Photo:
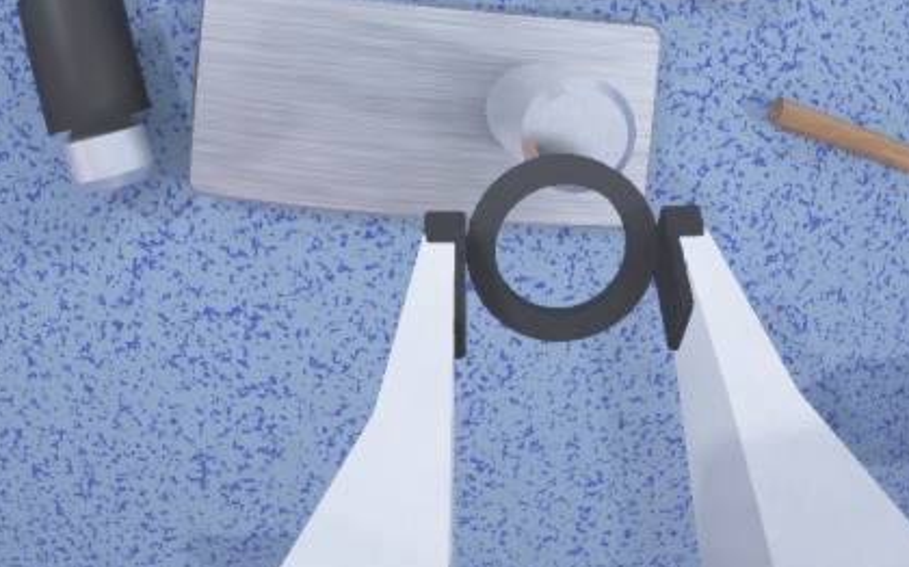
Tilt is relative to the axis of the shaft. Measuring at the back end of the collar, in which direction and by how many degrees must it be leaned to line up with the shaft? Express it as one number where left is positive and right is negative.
-6.1°

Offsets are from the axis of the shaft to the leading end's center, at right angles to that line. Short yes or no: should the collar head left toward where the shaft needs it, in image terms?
No

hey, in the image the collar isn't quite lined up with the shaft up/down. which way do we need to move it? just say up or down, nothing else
up

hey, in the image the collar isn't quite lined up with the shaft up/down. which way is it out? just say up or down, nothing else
down
